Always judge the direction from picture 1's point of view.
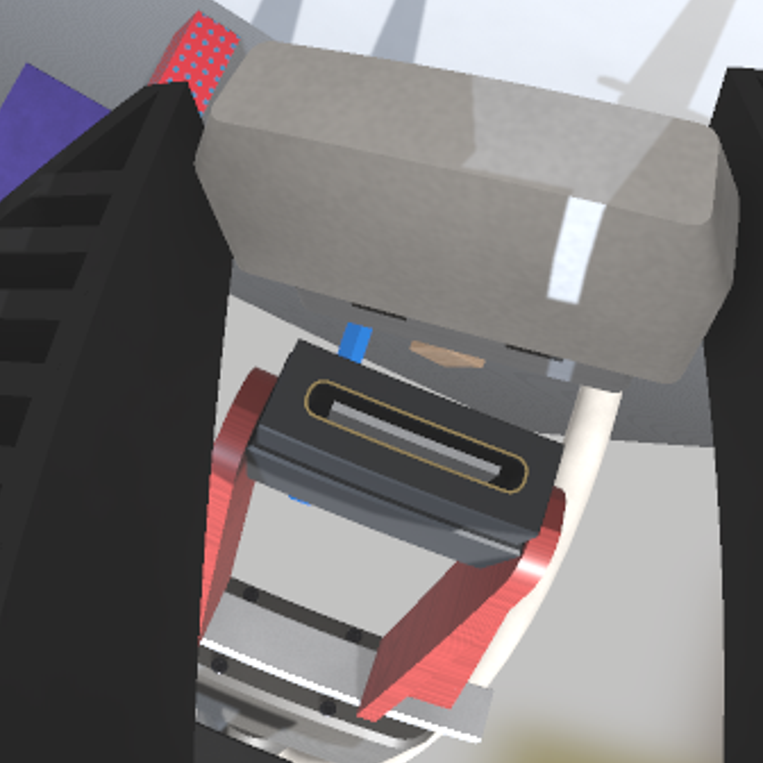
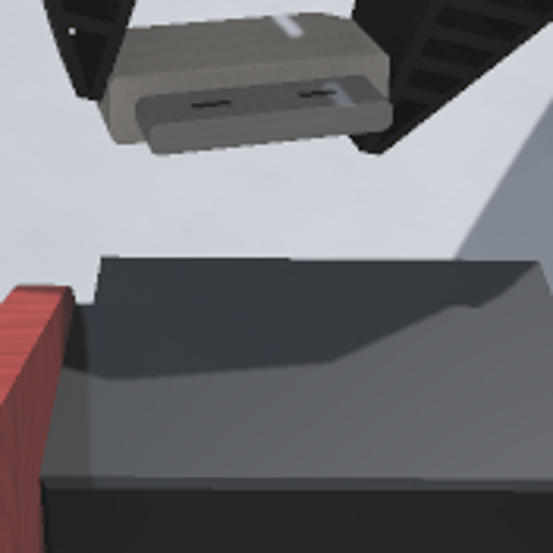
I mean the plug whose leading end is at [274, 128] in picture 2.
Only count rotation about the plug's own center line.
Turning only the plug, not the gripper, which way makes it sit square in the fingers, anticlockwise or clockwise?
anticlockwise
